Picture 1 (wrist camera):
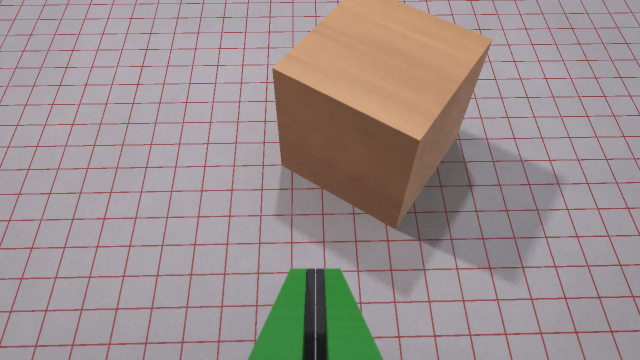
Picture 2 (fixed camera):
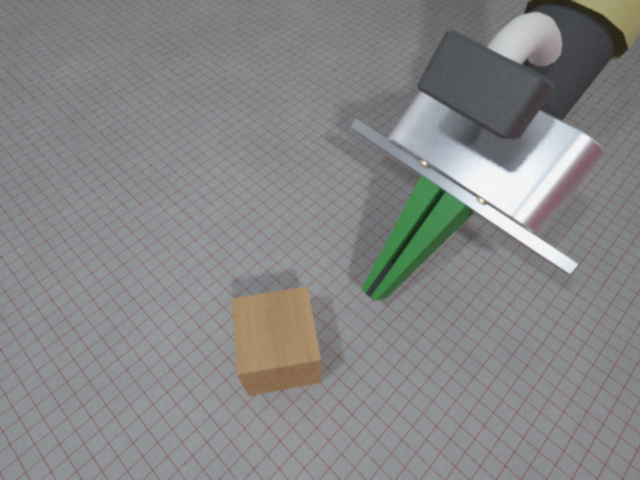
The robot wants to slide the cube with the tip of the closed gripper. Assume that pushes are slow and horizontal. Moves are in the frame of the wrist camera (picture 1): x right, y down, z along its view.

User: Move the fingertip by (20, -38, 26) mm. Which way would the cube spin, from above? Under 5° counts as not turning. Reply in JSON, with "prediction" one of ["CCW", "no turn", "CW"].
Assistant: {"prediction": "CCW"}
